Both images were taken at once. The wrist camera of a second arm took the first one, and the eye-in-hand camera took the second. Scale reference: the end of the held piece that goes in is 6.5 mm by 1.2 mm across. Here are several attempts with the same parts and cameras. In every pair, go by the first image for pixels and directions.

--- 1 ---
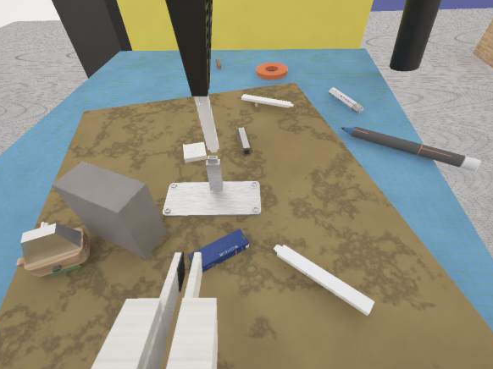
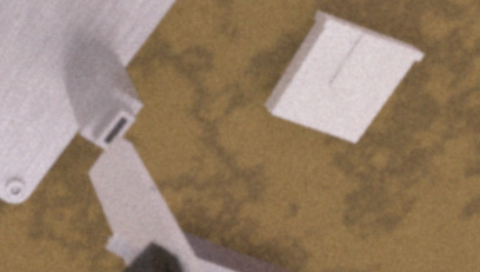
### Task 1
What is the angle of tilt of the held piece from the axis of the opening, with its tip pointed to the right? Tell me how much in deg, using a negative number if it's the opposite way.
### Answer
+4
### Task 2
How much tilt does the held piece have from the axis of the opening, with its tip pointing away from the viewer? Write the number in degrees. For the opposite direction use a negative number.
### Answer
+1
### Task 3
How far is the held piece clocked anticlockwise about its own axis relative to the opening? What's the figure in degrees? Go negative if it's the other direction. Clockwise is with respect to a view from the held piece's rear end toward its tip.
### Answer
0
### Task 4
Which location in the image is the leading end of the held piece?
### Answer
(214, 152)
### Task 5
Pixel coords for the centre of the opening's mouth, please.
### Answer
(212, 157)
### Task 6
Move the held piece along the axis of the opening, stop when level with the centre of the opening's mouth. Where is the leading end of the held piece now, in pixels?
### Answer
(215, 158)

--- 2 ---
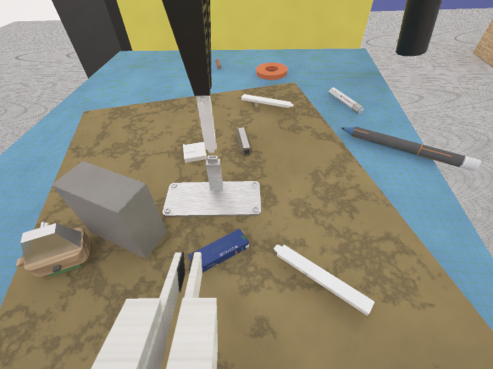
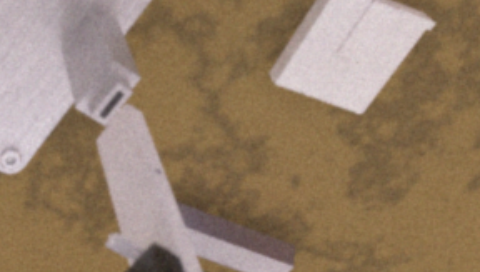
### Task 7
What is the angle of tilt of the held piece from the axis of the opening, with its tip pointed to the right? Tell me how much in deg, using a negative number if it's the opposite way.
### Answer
0
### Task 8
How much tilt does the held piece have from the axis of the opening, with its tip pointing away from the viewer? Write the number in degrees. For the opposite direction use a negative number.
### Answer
0
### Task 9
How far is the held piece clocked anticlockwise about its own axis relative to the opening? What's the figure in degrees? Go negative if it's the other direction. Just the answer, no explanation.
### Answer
0
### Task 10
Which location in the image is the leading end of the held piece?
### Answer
(211, 152)
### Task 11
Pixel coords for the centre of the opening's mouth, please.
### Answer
(212, 157)
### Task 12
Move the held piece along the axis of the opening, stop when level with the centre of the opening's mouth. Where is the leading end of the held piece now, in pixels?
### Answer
(212, 157)

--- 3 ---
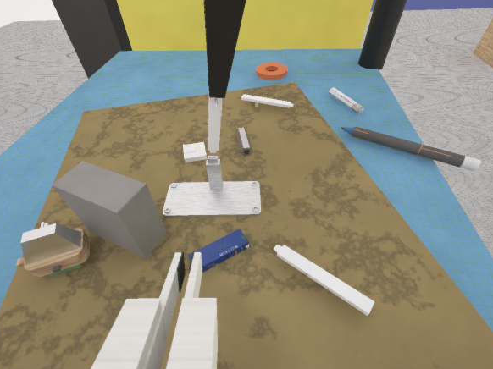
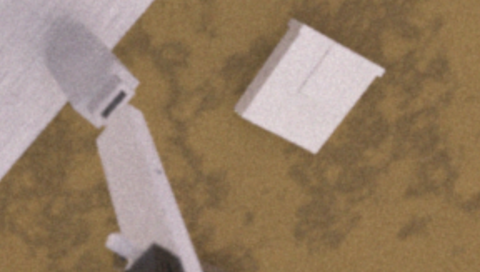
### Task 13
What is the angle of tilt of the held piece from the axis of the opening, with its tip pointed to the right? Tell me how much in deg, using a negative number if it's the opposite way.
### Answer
-8
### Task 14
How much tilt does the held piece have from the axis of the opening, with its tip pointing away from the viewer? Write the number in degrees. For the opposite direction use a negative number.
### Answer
+2
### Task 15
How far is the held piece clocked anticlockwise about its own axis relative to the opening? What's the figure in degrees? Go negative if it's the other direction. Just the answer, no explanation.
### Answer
+7
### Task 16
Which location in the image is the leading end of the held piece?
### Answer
(213, 153)
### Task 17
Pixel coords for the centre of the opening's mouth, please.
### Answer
(212, 157)
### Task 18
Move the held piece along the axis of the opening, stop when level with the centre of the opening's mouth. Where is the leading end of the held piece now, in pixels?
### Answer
(213, 157)

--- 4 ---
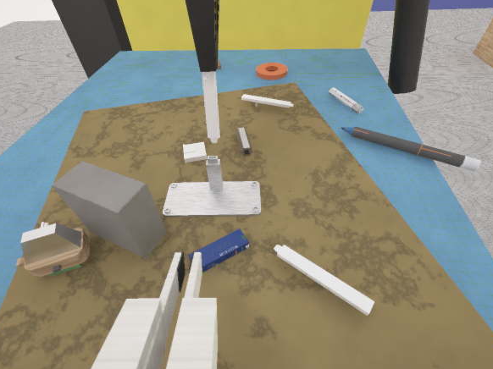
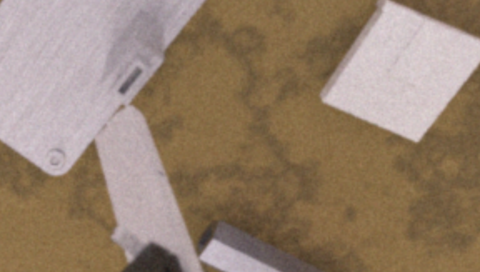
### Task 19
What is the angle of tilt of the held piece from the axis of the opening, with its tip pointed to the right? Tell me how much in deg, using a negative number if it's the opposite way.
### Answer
-3
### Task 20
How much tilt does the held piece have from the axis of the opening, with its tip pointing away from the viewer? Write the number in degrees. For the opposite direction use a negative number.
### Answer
-15
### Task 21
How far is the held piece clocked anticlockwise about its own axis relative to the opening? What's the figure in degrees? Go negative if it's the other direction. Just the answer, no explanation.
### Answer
-8
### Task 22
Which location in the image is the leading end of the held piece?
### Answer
(214, 142)
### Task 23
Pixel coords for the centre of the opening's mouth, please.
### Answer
(212, 157)
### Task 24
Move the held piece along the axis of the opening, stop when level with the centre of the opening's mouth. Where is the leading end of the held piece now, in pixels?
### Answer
(216, 157)

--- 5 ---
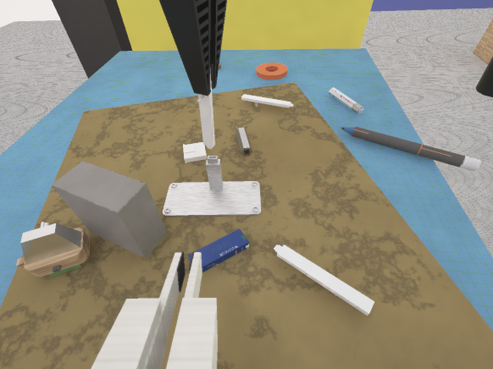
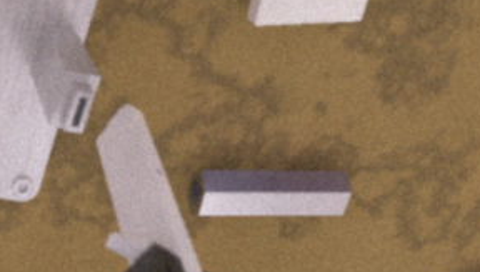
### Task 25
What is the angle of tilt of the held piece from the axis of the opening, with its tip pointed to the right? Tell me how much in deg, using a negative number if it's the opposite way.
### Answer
-3
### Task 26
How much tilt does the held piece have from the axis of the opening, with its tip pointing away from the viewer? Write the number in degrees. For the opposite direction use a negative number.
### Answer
+3
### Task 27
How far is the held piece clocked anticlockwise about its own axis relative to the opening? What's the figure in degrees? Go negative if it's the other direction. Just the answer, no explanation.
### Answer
-20
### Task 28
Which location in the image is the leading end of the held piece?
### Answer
(209, 148)
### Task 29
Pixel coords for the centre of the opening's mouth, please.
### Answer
(212, 157)
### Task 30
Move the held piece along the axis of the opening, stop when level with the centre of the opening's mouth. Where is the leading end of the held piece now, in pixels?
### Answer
(210, 152)

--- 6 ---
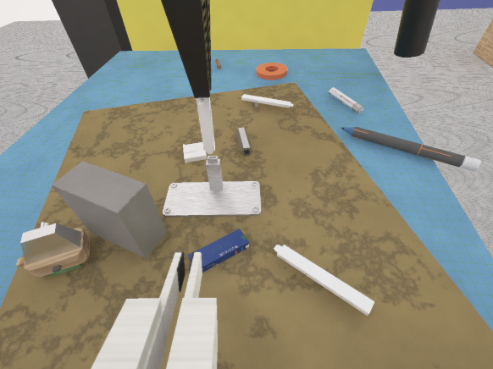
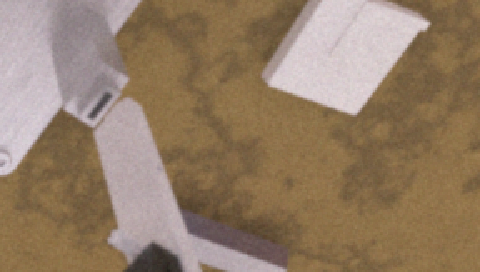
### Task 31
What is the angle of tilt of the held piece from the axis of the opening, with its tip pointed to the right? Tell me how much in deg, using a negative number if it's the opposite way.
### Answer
-1
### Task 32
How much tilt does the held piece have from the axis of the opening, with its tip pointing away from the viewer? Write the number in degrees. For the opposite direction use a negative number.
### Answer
-1
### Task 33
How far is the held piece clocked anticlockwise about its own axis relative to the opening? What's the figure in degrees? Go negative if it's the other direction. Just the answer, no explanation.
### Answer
-4
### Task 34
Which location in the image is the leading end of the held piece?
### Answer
(210, 153)
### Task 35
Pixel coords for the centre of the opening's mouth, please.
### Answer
(212, 157)
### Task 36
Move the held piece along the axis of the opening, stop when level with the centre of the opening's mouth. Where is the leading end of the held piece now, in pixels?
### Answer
(210, 156)
